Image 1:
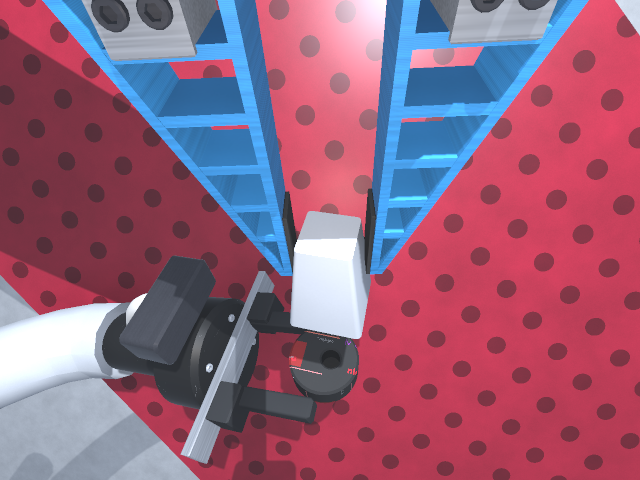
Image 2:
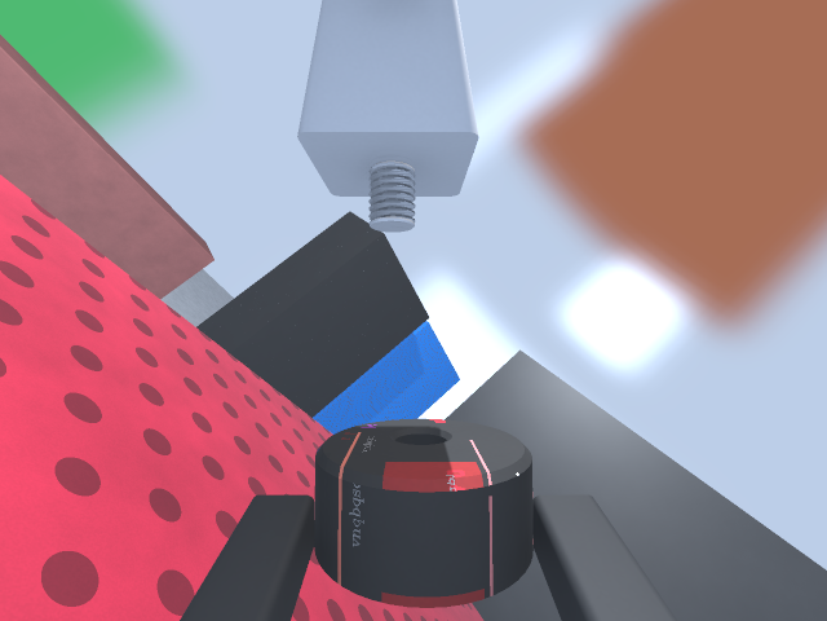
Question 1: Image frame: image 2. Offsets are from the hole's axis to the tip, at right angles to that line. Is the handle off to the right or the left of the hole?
It's off to the left.
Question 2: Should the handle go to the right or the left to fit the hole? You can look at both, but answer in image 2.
It should go to the right.
